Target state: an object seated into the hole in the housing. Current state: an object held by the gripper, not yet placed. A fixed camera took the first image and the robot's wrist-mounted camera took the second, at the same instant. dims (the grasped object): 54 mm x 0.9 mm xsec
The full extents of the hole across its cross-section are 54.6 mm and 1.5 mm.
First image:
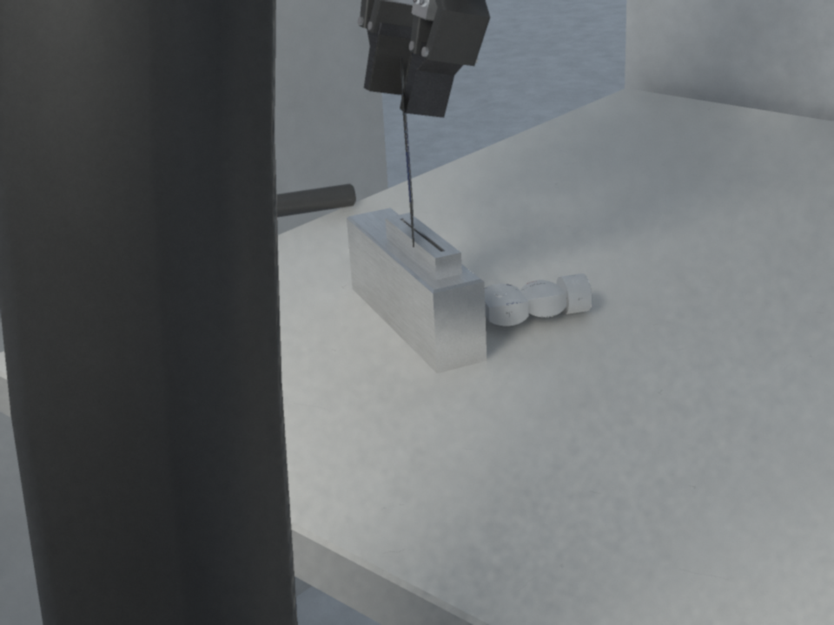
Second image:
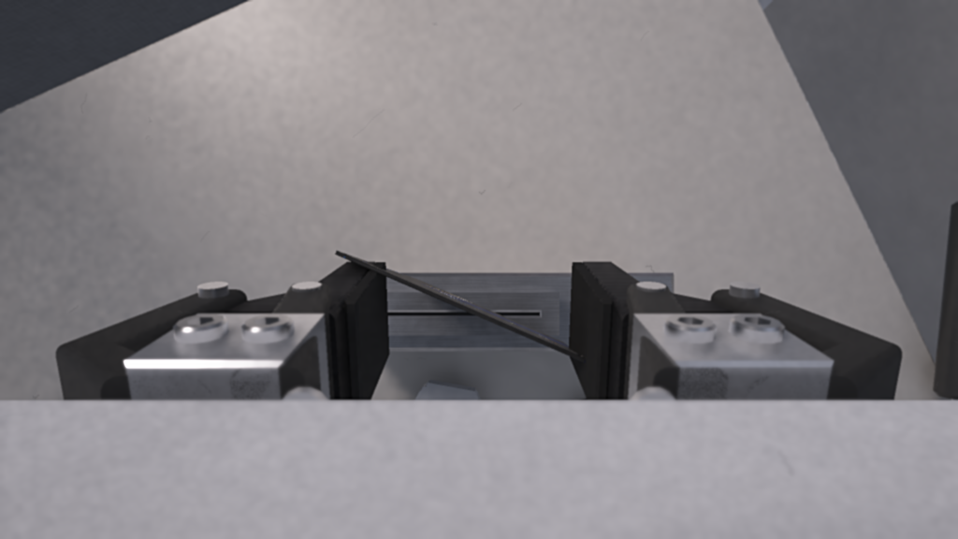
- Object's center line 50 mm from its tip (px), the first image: [406, 140]
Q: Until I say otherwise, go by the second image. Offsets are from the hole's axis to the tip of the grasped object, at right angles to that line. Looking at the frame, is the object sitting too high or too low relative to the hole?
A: Too high
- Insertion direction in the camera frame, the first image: [0.05, 0.90, 0.43]
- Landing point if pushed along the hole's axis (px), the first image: [413, 229]
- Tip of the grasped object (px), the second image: [489, 311]
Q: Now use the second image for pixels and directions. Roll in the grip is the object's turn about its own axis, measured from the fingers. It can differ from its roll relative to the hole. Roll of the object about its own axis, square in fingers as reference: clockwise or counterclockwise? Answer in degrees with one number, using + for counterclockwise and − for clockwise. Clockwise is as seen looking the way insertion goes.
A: -23
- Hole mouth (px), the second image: [462, 314]
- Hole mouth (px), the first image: [421, 234]
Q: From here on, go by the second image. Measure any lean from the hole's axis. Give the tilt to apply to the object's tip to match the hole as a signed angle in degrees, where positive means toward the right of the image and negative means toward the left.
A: -5°
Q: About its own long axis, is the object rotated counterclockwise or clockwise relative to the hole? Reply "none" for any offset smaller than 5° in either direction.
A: Clockwise
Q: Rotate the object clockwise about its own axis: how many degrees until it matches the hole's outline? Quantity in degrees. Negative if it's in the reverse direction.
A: -23
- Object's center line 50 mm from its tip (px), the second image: [475, 308]
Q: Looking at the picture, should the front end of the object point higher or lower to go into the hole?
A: higher
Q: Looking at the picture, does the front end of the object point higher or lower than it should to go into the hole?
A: lower
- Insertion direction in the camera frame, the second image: [0.00, 0.04, 1.00]
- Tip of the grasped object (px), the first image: [412, 224]
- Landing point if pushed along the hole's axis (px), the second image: [489, 311]
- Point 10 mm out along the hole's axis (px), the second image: [462, 315]
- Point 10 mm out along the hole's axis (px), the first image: [420, 217]
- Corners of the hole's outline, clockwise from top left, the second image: [388, 311], [537, 311], [537, 316], [388, 316]
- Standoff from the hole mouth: 3 mm
